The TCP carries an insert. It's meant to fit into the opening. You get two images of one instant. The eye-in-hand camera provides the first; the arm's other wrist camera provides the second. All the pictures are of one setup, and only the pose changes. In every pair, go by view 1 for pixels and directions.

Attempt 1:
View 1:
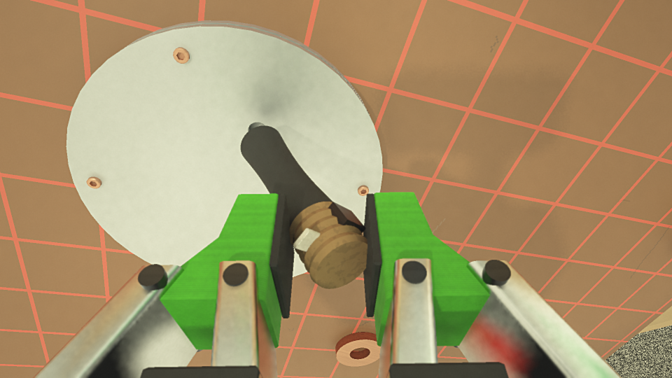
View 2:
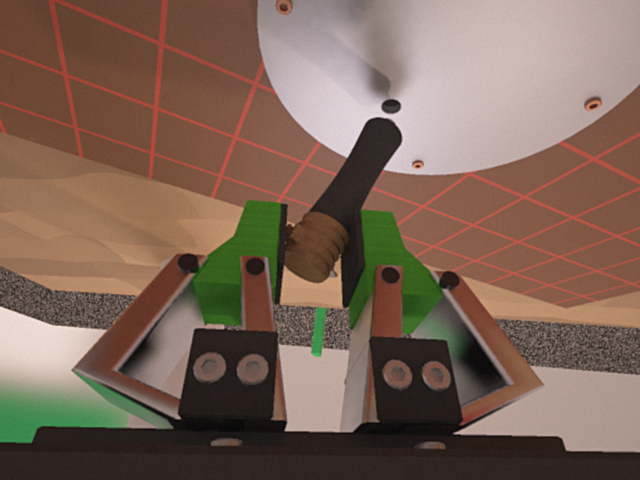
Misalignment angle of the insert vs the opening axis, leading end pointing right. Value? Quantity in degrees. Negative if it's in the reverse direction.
-20.9
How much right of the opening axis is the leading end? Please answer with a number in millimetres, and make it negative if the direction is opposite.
0.1
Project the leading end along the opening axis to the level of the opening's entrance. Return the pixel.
[258, 128]
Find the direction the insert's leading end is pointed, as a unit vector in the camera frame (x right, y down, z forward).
[-0.46, -0.54, 0.70]

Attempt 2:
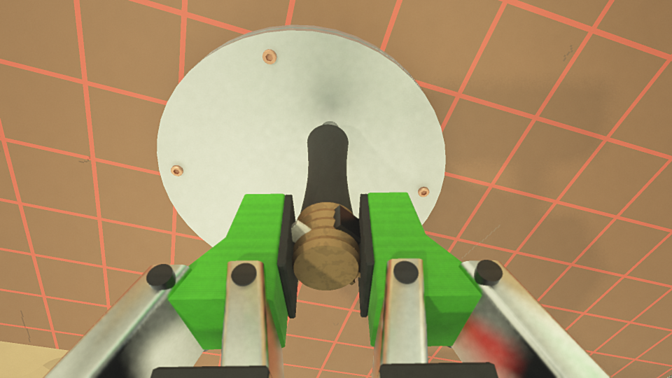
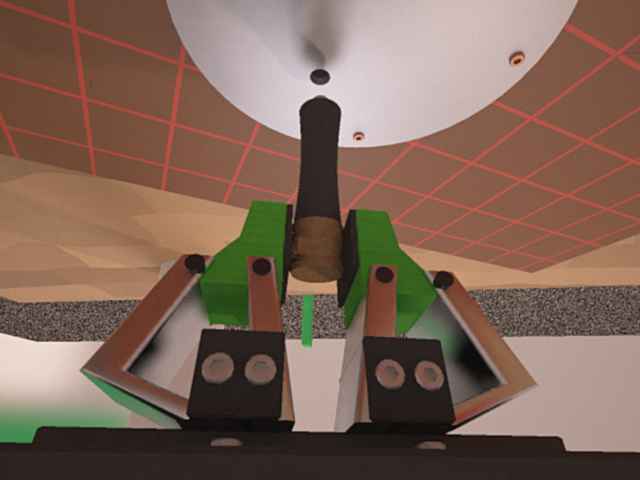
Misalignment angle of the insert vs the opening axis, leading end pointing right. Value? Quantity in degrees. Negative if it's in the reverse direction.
0.0
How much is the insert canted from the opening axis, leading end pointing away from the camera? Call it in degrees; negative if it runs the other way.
0.0
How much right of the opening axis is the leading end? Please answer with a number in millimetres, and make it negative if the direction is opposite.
-0.7
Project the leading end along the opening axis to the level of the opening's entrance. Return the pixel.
[328, 125]
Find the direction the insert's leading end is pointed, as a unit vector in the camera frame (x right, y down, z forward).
[-0.01, -0.57, 0.82]

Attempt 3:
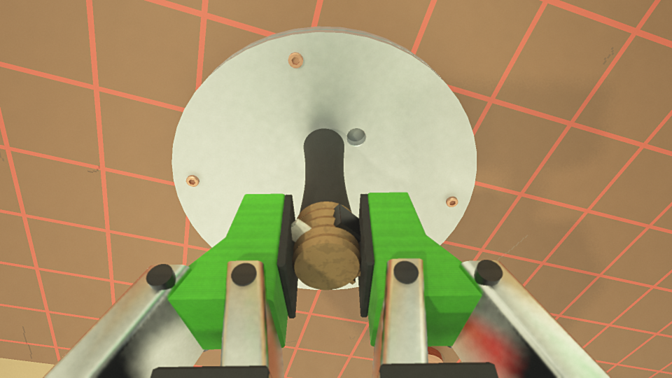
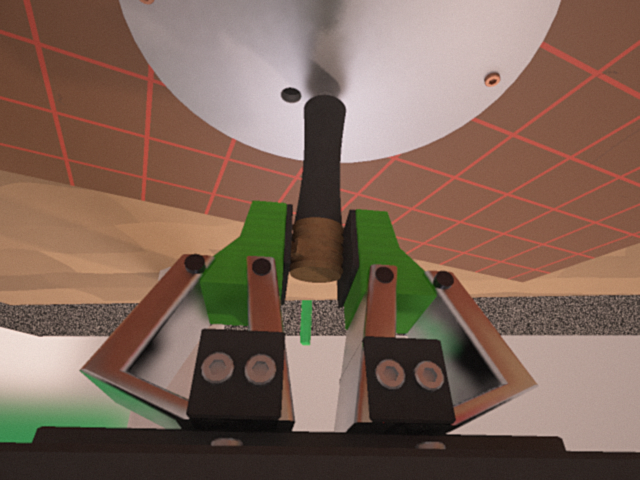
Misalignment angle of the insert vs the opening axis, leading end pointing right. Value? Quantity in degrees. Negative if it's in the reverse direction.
-1.2
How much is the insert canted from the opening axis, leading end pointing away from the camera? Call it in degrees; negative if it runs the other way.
1.4
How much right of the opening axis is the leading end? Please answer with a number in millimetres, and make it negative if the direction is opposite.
-12.1
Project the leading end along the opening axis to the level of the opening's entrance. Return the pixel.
[323, 140]
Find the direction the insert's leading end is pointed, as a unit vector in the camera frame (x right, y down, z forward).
[-0.04, -0.54, 0.84]

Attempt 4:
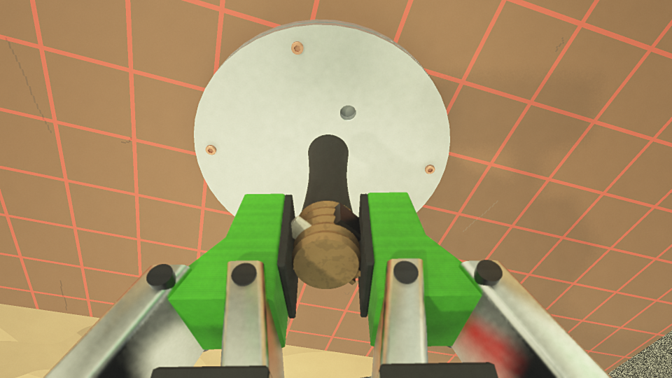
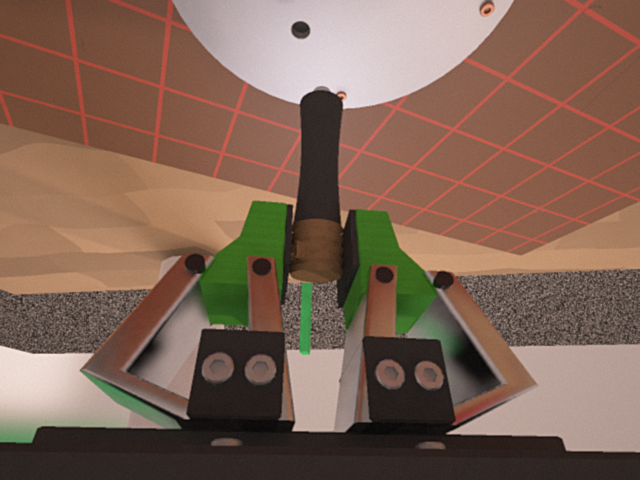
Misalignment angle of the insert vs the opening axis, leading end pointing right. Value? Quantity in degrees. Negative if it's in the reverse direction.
-0.2
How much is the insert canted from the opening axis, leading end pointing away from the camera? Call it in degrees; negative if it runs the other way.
6.8
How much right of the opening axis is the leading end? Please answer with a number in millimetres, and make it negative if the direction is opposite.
-8.5
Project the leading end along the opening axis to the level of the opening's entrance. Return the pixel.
[328, 112]
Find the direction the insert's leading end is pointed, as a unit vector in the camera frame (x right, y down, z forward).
[-0.01, -0.50, 0.87]

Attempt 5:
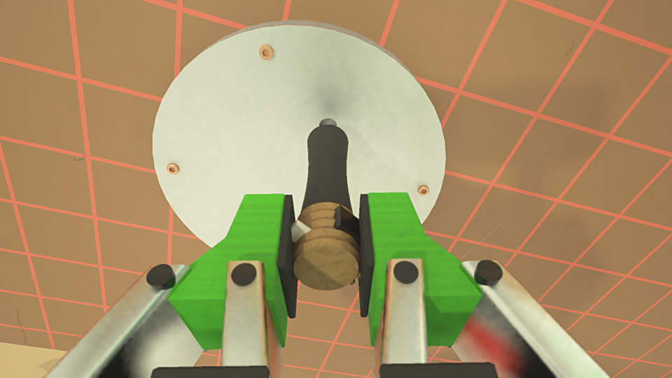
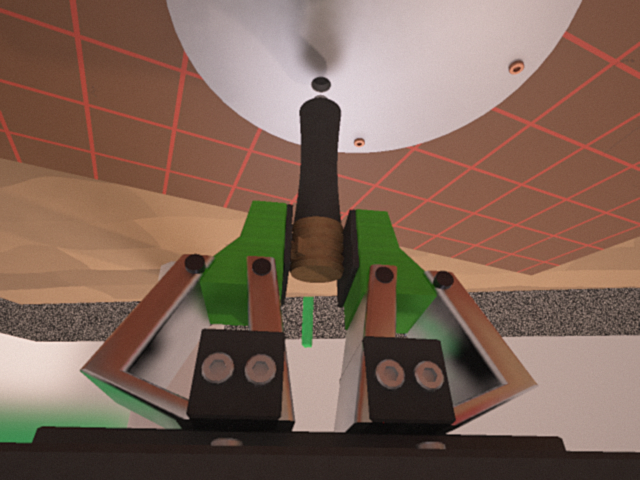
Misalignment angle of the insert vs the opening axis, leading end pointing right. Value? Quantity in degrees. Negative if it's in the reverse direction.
0.0
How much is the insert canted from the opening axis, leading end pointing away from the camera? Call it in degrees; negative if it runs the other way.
0.0
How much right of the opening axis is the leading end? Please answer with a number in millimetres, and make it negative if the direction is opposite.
0.0
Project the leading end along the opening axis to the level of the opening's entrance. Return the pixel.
[328, 127]
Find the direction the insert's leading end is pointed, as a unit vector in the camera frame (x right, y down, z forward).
[-0.01, -0.57, 0.82]
